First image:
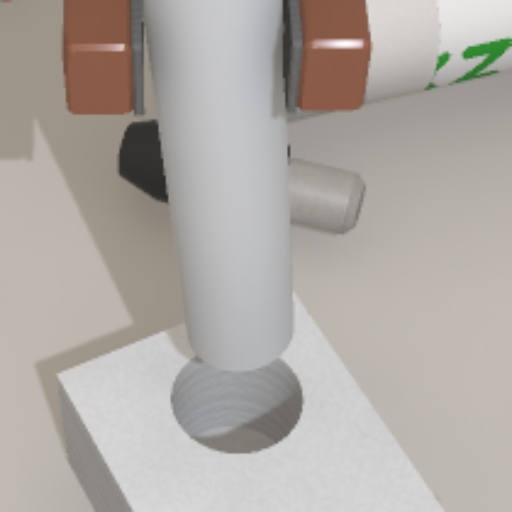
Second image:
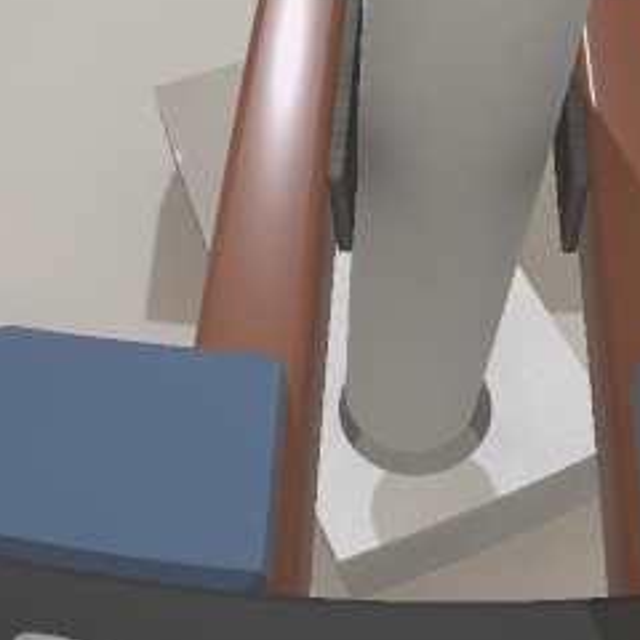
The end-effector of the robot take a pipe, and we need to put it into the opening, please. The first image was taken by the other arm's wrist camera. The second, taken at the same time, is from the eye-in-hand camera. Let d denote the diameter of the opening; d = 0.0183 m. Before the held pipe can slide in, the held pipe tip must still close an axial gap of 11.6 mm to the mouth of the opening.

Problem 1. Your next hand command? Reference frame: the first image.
Tilt the pipe's upper end 5° to the right, pivoting on its tip. Shift the pipe 3.2 mm nearer to the camera. Then guide it straight in.
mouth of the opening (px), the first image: (237, 398)
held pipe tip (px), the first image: (240, 328)
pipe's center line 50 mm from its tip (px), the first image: (214, 27)
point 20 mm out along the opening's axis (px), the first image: (242, 307)
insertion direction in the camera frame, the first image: [0.00, 0.51, 0.86]
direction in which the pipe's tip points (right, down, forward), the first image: [0.09, 0.51, 0.85]
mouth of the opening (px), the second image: (415, 407)
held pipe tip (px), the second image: (410, 393)
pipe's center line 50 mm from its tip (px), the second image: (455, 123)
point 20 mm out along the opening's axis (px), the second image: (410, 334)
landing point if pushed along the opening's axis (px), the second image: (413, 430)
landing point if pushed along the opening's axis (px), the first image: (237, 379)
